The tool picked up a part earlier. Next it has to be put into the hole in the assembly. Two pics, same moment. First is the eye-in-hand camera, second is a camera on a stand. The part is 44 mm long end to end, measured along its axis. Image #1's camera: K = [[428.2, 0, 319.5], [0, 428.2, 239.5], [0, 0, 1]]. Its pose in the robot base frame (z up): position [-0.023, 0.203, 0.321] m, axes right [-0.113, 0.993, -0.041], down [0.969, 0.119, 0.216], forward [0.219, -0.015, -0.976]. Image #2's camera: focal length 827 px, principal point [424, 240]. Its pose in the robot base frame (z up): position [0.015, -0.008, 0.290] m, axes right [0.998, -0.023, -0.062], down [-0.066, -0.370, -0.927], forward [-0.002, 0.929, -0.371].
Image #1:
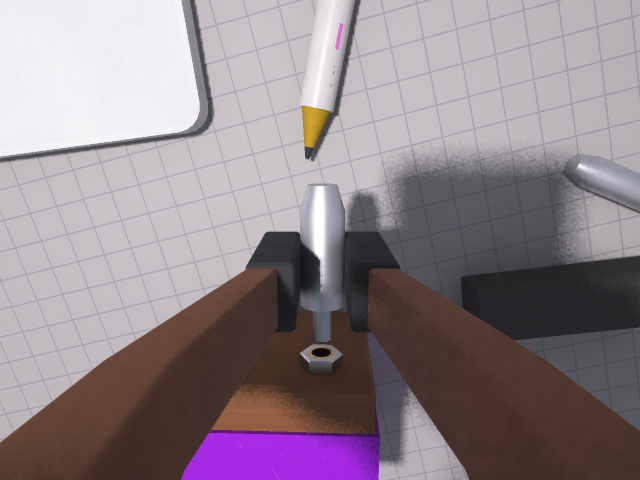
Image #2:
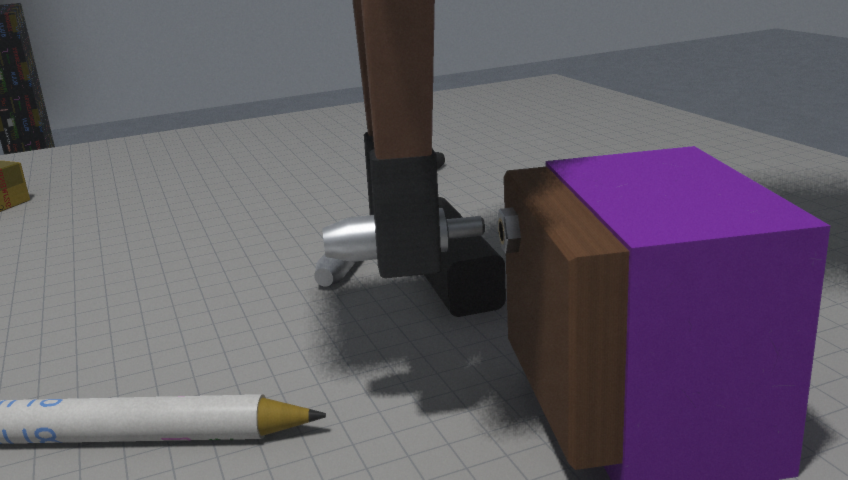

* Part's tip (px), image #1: [322, 340]
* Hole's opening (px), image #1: [321, 352]
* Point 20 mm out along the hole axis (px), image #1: [321, 286]
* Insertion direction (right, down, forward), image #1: [0.00, 0.98, 0.22]
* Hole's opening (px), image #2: [501, 231]
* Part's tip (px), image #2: [483, 225]
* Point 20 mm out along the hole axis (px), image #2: [429, 238]
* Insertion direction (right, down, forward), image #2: [0.99, -0.11, 0.10]
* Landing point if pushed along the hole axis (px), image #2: [500, 223]
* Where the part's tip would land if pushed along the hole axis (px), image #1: [322, 356]
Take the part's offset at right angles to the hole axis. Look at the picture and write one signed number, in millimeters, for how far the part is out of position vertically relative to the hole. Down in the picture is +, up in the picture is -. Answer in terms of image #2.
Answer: -2.1 mm
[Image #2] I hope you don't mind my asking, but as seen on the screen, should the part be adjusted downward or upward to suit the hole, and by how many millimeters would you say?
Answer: Downward, 2.1 mm
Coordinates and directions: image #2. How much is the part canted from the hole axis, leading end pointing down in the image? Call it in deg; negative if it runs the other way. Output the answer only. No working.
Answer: 0
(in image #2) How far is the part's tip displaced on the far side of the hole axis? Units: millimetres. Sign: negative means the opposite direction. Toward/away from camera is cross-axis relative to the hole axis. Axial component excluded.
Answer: -0.5
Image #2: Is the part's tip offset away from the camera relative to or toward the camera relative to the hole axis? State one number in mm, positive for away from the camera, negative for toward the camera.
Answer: -0.5
